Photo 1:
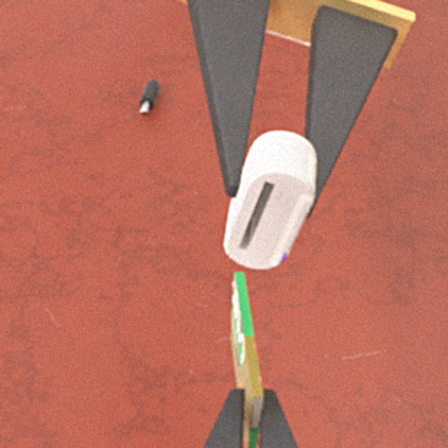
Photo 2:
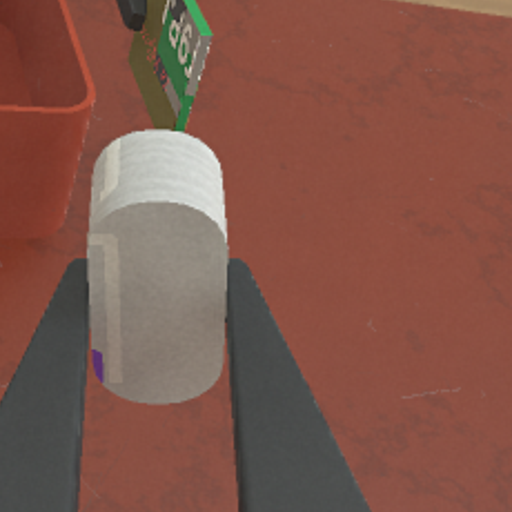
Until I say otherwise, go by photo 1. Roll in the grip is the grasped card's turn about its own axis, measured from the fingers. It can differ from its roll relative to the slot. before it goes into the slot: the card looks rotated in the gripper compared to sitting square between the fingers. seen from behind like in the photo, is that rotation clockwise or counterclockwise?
clockwise

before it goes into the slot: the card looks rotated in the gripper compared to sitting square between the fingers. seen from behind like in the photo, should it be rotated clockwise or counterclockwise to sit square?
counterclockwise

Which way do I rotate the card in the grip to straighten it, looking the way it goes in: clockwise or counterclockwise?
counterclockwise

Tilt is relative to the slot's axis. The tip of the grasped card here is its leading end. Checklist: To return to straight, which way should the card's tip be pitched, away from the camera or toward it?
The tip should be pitched 2° away from the camera.

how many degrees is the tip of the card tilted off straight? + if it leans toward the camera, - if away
+2°

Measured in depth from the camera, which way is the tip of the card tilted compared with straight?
Toward the camera

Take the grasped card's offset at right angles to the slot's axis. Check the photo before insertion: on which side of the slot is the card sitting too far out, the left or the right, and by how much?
The left, 2 mm

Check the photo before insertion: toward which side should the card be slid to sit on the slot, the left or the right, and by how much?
The right, 2 mm

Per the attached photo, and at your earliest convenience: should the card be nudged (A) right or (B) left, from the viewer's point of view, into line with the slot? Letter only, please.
A

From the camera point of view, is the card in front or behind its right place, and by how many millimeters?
In front, 1 mm

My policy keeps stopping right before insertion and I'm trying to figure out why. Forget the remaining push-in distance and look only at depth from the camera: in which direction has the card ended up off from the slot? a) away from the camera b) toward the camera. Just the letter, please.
b

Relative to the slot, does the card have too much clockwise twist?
No.

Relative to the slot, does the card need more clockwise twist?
Yes.

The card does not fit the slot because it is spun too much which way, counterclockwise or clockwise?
counterclockwise

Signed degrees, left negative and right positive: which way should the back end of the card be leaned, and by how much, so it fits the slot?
-13°

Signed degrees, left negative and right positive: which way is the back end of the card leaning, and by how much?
+13°

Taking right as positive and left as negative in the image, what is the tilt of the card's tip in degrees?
-13°
